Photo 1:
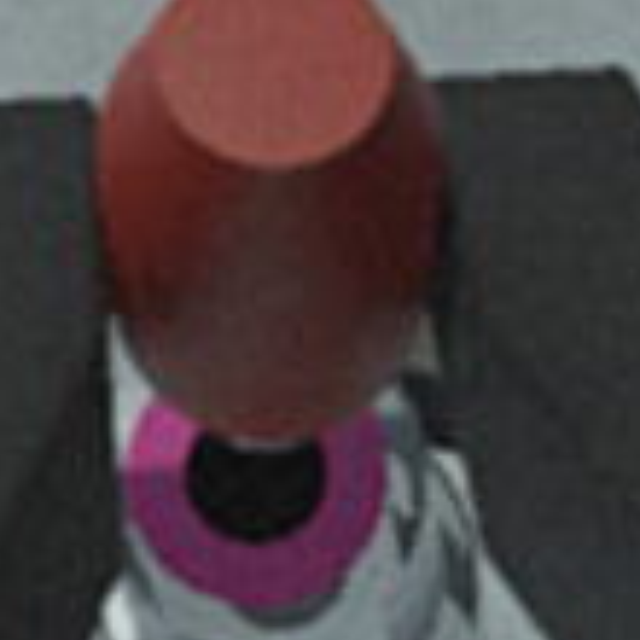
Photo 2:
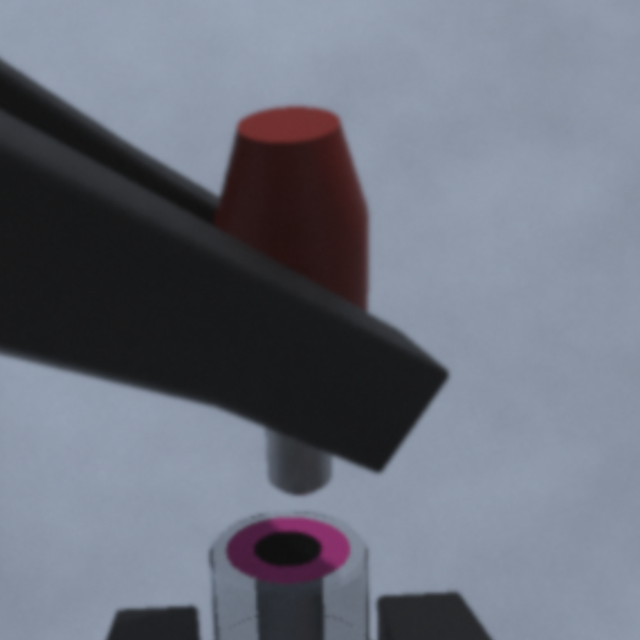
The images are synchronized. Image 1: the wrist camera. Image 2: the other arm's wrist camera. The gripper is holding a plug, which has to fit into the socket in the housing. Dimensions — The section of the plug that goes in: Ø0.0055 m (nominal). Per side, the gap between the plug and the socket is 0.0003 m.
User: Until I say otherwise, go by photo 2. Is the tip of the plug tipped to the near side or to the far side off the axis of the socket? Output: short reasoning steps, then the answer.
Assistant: If it were straight, the plug would be seen about 61° from end-on
It's seen about 55° from end-on
Its tail end leans 61 - 55 = 6° to the near side, so its tip points to the far side
Answer: Far side
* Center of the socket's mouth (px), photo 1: (255, 473)
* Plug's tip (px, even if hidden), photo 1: (262, 387)
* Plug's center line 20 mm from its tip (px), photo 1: (268, 195)
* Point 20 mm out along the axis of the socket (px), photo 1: (200, 280)
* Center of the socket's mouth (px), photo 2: (287, 548)
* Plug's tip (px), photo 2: (300, 482)
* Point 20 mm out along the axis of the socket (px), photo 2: (279, 338)
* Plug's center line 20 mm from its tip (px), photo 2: (293, 270)
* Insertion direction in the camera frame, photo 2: [0.08, 0.90, 0.42]
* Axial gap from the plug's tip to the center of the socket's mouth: 6.9 mm
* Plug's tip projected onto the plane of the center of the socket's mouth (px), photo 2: (302, 552)
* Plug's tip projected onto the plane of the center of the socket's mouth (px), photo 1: (279, 449)

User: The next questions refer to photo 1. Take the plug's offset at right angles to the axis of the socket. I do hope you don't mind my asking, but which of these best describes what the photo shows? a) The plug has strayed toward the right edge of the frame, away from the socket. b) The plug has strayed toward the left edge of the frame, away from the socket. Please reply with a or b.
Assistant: a
